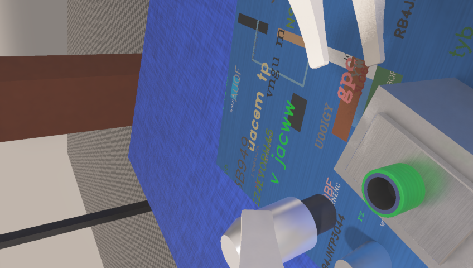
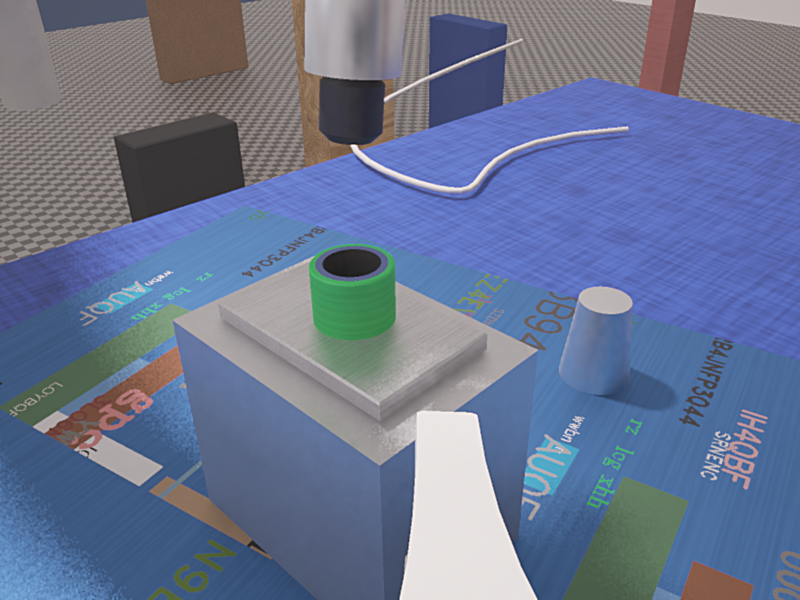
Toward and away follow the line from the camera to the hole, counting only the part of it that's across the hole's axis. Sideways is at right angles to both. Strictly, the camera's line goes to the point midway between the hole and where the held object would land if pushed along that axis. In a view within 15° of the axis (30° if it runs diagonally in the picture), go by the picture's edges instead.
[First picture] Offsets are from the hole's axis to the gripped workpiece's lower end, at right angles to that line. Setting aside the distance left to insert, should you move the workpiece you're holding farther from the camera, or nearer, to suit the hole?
Nearer
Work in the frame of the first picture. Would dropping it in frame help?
Yes
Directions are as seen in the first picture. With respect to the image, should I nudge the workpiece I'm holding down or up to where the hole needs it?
down
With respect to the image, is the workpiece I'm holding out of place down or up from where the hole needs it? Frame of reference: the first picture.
up
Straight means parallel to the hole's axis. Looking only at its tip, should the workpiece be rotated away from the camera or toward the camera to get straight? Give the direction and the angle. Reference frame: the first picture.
Away from the camera, 6.1°
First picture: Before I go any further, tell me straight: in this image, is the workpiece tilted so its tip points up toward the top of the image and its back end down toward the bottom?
Yes
